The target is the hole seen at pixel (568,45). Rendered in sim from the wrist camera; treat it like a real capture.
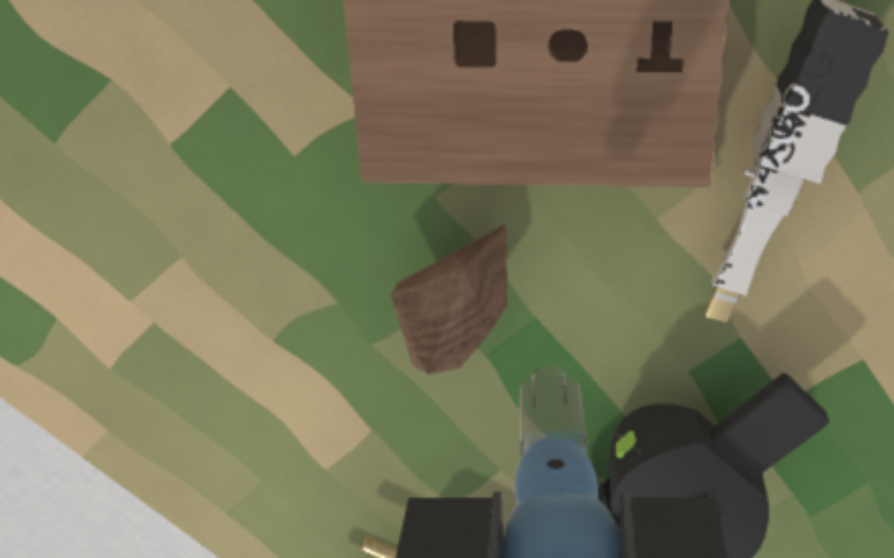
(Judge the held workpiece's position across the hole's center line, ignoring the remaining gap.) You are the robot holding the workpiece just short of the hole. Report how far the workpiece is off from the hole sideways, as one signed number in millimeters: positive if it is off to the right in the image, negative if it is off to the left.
-2 mm
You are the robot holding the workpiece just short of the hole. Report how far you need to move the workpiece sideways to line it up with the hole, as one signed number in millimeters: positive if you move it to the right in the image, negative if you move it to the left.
+2 mm
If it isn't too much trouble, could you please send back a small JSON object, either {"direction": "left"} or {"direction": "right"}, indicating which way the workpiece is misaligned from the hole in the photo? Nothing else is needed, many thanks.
{"direction": "left"}
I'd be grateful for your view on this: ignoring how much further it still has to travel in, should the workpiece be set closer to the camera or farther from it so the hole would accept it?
closer
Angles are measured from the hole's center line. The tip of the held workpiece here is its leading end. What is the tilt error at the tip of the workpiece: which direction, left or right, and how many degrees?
Left, 3°
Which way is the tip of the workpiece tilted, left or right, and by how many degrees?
Left, 3 degrees
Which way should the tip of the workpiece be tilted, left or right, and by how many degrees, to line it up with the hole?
Right, 3 degrees
